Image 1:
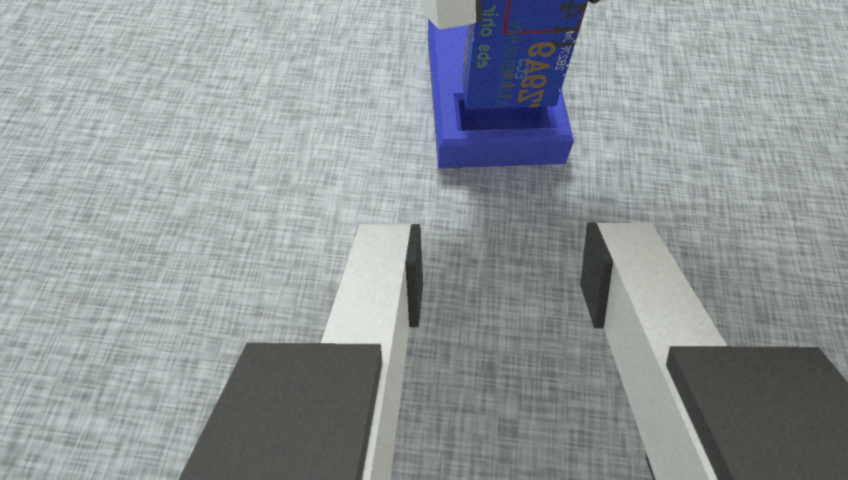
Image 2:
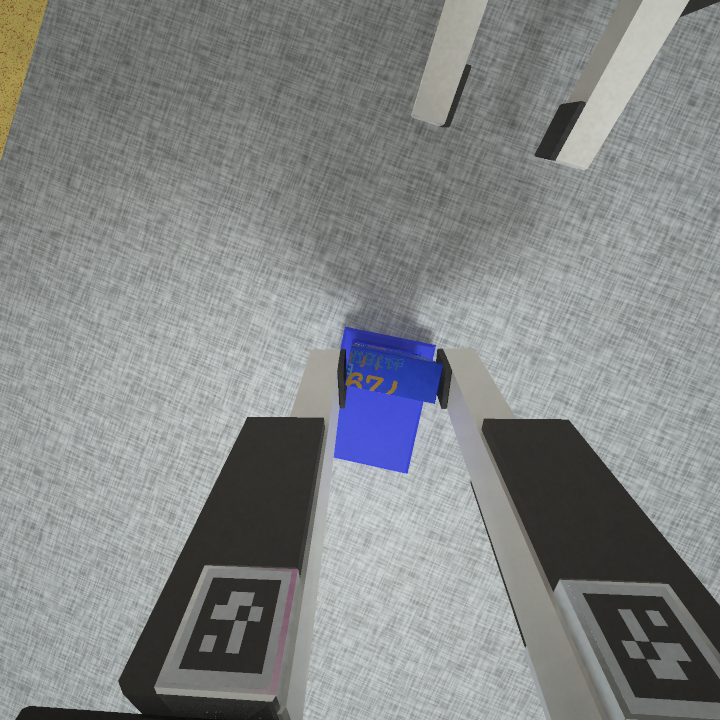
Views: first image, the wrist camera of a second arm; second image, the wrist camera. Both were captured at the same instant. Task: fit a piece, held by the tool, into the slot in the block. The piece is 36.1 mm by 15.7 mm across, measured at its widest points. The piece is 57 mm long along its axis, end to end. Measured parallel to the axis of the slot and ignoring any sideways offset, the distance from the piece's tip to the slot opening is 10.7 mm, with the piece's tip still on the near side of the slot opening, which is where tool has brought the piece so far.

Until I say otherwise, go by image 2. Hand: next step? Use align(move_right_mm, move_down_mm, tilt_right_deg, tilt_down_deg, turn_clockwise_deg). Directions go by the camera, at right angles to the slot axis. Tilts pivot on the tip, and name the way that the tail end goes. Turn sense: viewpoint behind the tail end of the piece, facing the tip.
align(-0.1, 0.6, 0, 0, 0)

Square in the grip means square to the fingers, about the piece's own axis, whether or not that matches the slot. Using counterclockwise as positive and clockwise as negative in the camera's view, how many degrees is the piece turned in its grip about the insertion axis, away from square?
-12°

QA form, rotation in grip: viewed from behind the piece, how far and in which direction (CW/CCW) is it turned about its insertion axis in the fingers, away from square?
12° CW
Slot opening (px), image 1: (504, 110)
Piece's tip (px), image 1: (508, 93)
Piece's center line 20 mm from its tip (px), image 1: (515, 55)
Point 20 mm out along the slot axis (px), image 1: (511, 75)
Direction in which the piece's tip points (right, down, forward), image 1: [-0.01, 0.50, 0.87]
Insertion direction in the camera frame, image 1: [-0.01, 0.50, 0.87]
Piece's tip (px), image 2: (384, 362)
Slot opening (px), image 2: (383, 362)
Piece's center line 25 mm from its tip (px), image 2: (387, 366)
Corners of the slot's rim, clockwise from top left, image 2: (355, 341), (417, 354), (411, 382), (349, 369)
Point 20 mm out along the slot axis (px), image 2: (385, 365)
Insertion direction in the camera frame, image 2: [0.06, -0.06, 1.00]
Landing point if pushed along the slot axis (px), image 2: (383, 361)
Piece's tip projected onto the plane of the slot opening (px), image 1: (504, 111)

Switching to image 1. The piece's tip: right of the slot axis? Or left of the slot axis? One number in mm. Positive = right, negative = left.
0
